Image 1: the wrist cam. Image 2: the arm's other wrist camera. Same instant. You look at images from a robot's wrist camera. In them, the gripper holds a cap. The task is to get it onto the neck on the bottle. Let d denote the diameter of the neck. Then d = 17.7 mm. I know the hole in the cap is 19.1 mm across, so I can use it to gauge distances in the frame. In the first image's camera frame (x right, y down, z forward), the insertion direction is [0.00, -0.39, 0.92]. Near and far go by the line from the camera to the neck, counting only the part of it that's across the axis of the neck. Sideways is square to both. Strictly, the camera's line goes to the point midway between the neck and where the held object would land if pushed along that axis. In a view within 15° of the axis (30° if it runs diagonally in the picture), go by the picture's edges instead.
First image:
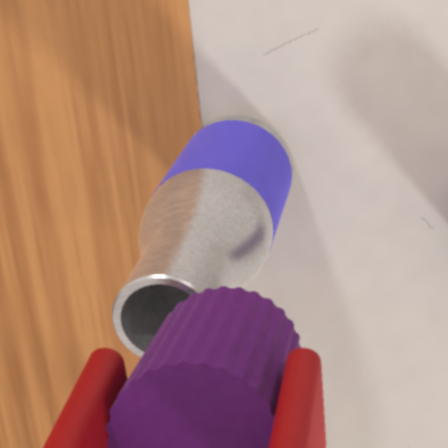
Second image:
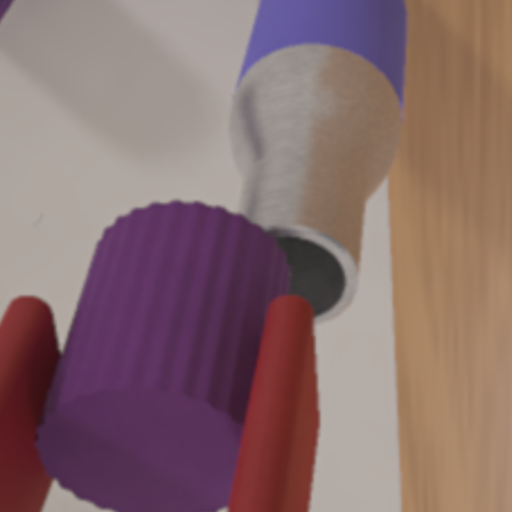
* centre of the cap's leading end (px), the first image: (230,353)
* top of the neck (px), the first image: (163,321)
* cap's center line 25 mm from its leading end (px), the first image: (197,431)
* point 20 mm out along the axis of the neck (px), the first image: (129,390)
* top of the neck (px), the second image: (290,279)
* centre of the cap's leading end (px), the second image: (192,270)
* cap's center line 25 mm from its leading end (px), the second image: (154,438)
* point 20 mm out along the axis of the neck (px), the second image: (271,394)
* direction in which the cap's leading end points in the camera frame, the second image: [0.01, -0.63, 0.78]
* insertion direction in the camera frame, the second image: [0.00, -0.54, 0.84]
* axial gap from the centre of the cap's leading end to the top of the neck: 3.2 mm
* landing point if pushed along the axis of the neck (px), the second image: (197,253)
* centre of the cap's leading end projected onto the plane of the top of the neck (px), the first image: (233,343)
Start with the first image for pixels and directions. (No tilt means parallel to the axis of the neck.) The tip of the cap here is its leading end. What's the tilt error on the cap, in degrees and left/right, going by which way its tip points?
2° right
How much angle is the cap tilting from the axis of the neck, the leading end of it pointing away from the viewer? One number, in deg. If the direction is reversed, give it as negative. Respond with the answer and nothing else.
6
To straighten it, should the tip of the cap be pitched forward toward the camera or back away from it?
The tip should be pitched forward toward the camera.
